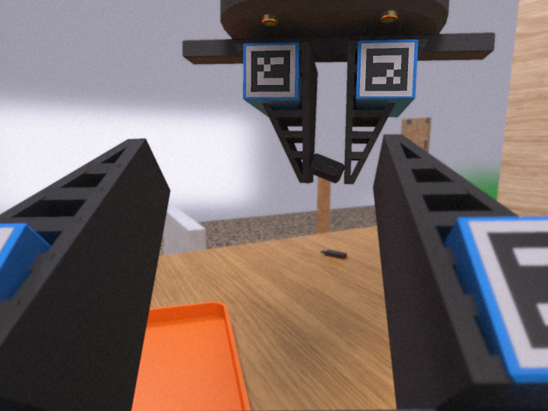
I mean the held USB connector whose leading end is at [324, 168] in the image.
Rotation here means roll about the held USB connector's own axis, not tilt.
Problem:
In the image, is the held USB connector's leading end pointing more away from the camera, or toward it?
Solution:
toward
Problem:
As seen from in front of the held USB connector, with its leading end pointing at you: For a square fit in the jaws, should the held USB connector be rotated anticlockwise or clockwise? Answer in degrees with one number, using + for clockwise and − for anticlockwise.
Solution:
-20.9
